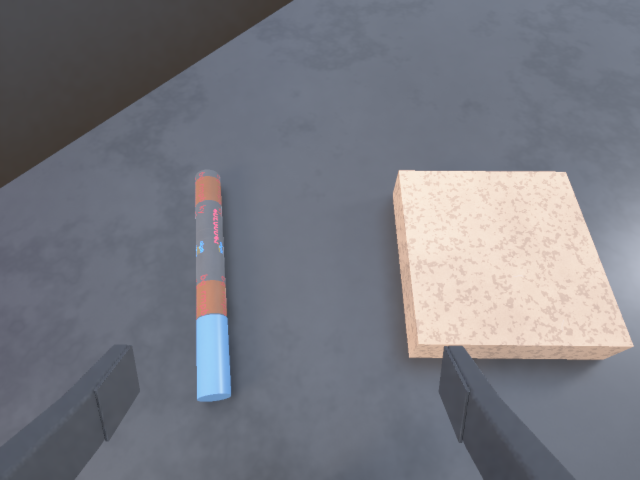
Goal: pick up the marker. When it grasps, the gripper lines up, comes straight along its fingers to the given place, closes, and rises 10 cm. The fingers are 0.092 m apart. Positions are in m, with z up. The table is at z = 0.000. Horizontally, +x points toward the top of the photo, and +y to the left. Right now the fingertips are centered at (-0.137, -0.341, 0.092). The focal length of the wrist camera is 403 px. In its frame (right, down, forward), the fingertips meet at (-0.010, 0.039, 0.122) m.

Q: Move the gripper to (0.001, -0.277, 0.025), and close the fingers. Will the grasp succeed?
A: No

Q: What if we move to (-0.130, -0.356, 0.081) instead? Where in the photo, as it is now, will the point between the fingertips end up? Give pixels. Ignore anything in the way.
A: (338, 354)

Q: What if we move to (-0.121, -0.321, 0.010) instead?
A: (261, 375)
